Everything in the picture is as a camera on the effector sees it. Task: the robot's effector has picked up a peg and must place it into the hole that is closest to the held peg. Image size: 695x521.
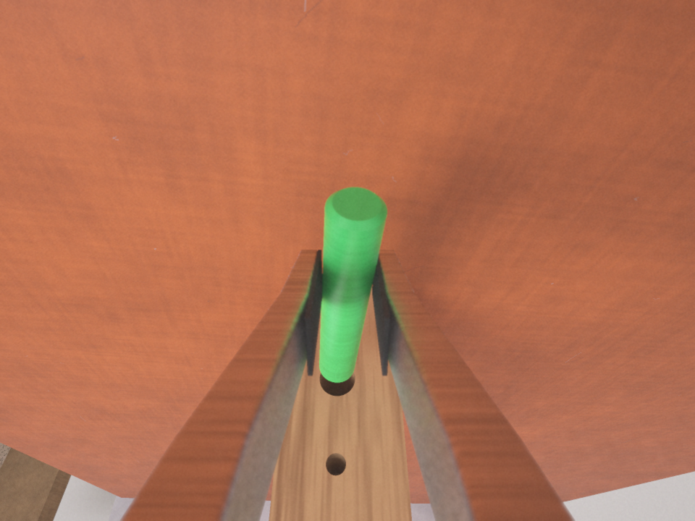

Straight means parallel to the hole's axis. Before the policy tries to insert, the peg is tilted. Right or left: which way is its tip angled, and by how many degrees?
Left, 4 degrees
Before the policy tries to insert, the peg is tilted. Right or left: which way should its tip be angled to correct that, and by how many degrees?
Right, 4 degrees
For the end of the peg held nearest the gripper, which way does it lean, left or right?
right
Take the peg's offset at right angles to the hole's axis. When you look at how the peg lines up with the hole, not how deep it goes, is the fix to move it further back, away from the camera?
No
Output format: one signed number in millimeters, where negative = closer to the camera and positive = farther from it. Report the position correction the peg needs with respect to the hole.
-0.8
